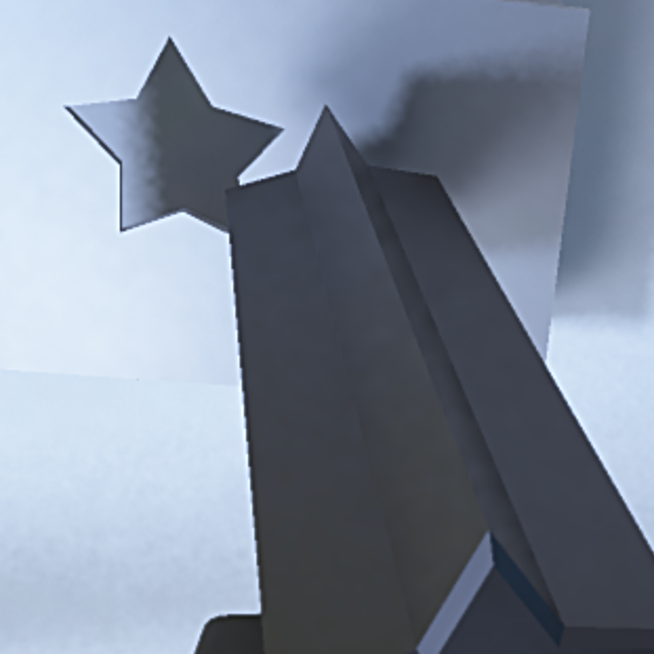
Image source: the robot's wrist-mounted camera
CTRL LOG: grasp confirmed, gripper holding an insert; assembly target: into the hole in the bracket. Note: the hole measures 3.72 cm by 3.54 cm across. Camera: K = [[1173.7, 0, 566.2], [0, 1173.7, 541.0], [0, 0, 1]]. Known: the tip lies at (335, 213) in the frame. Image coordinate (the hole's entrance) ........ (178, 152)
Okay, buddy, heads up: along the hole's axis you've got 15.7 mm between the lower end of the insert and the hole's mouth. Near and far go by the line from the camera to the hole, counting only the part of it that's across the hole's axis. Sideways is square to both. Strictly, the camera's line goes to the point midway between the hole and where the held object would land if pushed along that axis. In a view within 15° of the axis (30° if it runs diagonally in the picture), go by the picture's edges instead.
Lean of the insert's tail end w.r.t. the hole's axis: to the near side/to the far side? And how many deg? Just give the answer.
8° to the near side
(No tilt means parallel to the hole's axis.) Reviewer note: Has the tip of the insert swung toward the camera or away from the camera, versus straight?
The tip has swung 8° away from the camera.
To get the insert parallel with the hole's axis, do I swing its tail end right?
no
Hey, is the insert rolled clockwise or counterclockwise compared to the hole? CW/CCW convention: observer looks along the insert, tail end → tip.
counterclockwise
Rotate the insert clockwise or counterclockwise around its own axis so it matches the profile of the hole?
clockwise
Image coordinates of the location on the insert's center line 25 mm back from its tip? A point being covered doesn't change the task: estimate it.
(352, 266)
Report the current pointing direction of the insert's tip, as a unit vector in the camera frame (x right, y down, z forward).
[-0.26, -0.54, 0.80]
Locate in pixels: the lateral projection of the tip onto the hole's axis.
(159, 184)
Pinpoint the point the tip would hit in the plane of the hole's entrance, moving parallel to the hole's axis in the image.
(343, 181)
